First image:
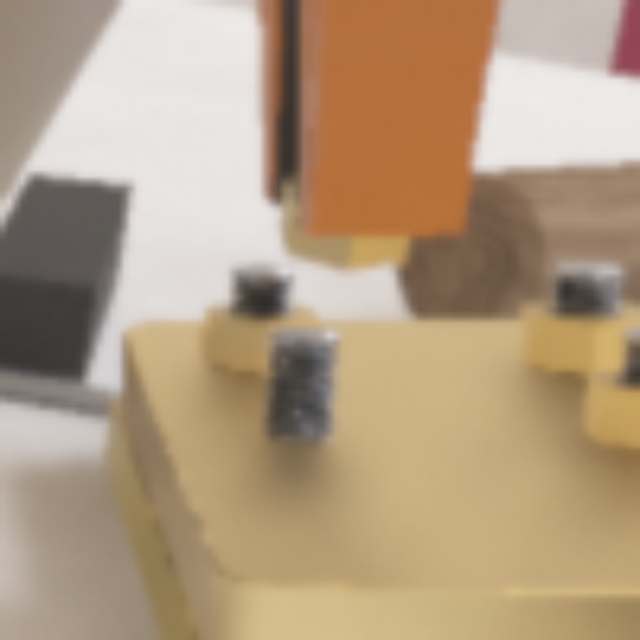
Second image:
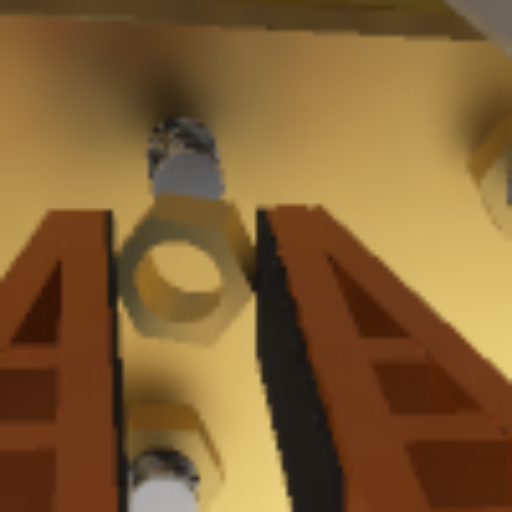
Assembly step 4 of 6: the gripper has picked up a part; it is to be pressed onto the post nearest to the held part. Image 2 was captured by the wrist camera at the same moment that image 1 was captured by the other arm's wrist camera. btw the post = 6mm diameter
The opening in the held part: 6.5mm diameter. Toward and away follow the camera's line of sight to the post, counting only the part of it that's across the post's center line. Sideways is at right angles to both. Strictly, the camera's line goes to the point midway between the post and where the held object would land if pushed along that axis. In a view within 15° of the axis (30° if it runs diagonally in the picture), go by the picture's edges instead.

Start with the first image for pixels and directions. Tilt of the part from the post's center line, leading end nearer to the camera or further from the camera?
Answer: Further
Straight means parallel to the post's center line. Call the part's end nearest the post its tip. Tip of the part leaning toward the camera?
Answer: No
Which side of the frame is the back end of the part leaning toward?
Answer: Right
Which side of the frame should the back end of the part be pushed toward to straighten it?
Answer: Left
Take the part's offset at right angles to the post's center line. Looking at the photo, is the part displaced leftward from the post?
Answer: No
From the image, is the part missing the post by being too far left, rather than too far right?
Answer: No
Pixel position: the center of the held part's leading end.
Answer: [340, 246]
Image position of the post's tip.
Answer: [303, 332]
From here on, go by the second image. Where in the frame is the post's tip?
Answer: [187, 186]
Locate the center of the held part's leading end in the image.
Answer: [193, 253]
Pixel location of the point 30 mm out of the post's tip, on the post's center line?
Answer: [216, 350]
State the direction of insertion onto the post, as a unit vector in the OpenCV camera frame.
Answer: [-0.01, -0.24, 0.97]
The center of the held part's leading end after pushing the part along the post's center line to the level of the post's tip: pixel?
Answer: [187, 217]
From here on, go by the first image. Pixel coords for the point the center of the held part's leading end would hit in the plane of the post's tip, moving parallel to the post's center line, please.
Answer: [335, 332]
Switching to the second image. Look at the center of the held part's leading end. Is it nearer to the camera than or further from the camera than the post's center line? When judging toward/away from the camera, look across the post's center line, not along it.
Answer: Further
